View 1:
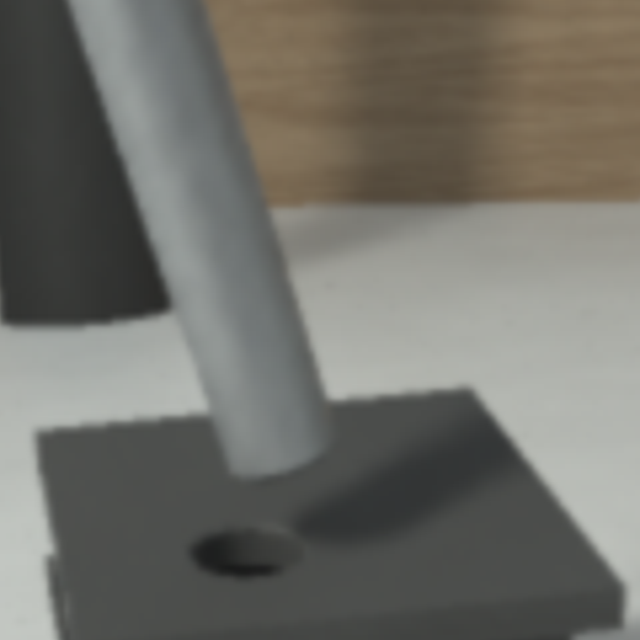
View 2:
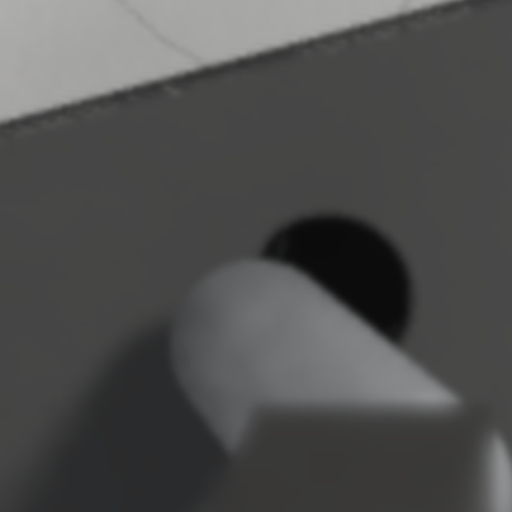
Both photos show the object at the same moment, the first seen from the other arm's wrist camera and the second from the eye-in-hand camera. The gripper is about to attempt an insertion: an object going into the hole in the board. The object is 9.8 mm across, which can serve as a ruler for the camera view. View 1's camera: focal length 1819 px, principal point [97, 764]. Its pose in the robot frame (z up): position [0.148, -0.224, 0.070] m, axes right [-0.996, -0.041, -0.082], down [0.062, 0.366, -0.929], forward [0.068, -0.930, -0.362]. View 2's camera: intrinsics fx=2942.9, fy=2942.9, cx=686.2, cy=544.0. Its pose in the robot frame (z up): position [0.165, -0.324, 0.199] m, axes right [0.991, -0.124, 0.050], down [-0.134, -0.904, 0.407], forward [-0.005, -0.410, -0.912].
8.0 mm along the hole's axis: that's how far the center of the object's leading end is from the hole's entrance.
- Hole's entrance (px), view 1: [247, 550]
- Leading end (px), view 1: [286, 459]
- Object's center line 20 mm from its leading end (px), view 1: [215, 240]
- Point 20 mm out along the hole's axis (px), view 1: [242, 331]
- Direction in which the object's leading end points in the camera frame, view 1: [0.34, 0.81, 0.47]
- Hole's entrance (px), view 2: [328, 298]
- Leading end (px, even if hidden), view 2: [253, 342]
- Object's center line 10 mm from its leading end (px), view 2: [279, 369]
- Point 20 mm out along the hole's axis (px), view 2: [284, 352]
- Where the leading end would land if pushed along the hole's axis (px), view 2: [272, 320]
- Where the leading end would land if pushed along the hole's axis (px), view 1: [287, 543]
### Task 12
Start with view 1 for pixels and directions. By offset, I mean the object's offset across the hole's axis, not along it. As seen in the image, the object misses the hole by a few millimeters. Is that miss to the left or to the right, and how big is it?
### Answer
To the right, 3.5 mm
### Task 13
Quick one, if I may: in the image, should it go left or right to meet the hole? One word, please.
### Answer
left
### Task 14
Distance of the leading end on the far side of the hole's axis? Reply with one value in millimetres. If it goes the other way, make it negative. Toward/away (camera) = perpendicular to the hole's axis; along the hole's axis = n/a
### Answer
+1.1
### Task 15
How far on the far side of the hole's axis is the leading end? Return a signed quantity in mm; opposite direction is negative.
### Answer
+1.1
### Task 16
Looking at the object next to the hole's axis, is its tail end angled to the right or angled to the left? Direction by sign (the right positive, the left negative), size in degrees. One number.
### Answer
-16
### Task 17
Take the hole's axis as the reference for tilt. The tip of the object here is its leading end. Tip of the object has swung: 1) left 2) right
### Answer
2
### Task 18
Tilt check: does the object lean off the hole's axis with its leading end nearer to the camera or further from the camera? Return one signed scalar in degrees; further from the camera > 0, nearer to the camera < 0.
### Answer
-1
